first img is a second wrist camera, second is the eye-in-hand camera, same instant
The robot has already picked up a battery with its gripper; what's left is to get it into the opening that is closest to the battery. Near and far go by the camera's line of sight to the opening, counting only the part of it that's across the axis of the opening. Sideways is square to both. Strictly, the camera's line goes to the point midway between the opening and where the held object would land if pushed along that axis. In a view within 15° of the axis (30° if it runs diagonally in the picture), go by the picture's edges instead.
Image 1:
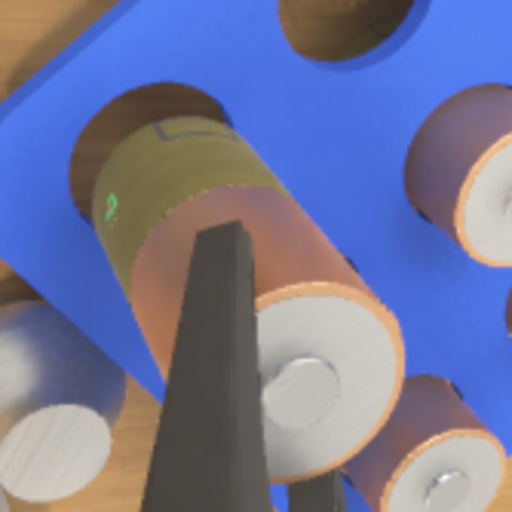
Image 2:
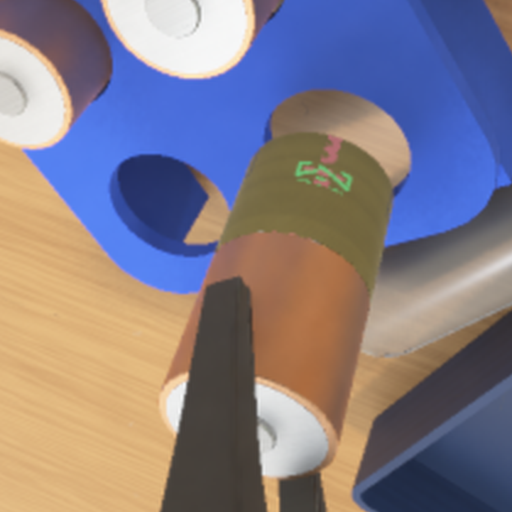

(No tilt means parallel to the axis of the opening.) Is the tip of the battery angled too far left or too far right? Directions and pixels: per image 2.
Too far left

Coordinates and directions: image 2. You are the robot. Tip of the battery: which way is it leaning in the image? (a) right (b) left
b

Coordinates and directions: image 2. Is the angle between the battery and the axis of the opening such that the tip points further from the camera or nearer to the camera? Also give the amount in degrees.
Nearer, 2°

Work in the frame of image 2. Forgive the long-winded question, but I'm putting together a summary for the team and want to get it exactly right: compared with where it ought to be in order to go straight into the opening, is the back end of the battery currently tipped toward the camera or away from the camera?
Away

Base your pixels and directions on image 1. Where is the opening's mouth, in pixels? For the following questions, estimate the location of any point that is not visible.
(154, 164)

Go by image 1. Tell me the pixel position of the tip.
(178, 198)

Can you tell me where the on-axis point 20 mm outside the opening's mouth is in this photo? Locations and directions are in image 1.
(201, 226)

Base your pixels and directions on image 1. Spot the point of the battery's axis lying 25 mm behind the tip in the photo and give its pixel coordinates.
(230, 279)

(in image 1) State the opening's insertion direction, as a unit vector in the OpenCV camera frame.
[-0.36, -0.40, 0.84]

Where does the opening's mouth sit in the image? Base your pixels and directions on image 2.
(335, 152)

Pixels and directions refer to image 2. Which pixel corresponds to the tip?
(319, 188)

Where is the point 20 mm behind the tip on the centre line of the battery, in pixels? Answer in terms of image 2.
(293, 272)

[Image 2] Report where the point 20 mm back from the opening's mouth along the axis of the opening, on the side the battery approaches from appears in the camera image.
(303, 222)

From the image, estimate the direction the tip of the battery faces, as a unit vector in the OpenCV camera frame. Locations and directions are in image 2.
[0.28, -0.68, 0.68]

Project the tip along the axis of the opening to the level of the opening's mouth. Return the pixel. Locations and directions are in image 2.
(335, 152)

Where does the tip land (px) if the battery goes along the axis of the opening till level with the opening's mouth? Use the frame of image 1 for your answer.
(154, 166)

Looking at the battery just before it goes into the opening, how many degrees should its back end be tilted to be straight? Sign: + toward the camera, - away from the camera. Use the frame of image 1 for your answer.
-5°

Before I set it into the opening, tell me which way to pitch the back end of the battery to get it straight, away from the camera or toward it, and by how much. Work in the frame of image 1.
Away from the camera by 5°

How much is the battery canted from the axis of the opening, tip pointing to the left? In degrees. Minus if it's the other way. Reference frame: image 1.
-2

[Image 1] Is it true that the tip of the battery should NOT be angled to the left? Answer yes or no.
no
